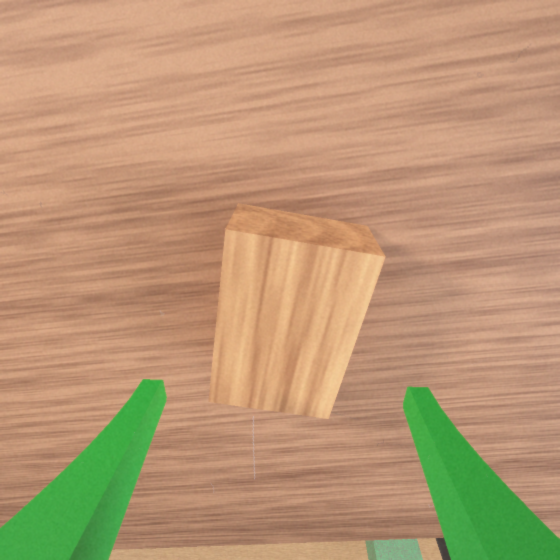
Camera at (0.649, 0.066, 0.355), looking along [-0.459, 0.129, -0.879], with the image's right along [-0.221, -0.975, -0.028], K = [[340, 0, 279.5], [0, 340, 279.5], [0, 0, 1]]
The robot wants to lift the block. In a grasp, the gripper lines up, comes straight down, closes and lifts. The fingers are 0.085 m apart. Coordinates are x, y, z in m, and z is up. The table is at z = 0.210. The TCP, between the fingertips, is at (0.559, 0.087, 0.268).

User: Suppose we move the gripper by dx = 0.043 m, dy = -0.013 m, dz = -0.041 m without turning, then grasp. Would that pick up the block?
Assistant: Yes.

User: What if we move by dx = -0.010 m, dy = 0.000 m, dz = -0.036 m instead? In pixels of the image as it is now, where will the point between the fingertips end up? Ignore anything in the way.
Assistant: (290, 347)

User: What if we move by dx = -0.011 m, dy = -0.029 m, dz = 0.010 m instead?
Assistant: (377, 426)
